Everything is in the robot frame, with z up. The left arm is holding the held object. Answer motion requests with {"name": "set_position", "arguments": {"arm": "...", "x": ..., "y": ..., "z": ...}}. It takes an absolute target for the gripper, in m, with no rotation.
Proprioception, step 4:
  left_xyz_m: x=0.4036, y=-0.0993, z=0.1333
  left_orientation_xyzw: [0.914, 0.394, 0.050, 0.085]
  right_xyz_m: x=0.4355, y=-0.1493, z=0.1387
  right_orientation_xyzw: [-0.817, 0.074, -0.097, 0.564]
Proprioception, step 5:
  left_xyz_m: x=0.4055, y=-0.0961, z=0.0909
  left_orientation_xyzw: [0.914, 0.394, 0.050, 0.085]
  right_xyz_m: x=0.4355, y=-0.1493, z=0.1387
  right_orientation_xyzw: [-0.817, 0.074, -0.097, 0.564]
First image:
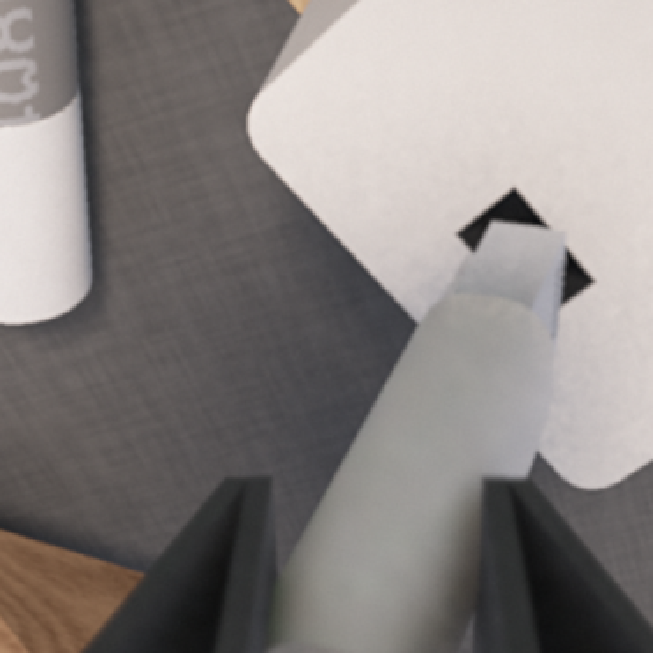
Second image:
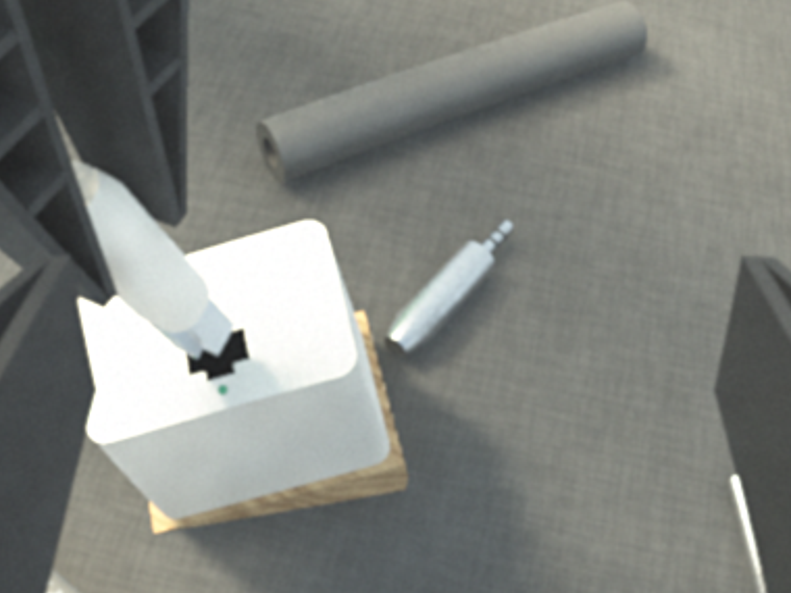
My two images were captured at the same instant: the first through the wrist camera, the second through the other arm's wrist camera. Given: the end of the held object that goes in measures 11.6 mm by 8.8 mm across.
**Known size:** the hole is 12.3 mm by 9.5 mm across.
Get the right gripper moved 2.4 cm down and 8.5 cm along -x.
{"name": "set_position", "arguments": {"arm": "right", "x": 0.3505, "y": -0.1493, "z": 0.1147}}
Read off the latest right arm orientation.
[-0.817, 0.074, -0.097, 0.564]
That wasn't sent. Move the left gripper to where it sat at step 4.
{"name": "set_position", "arguments": {"arm": "left", "x": 0.4036, "y": -0.0993, "z": 0.1333}}
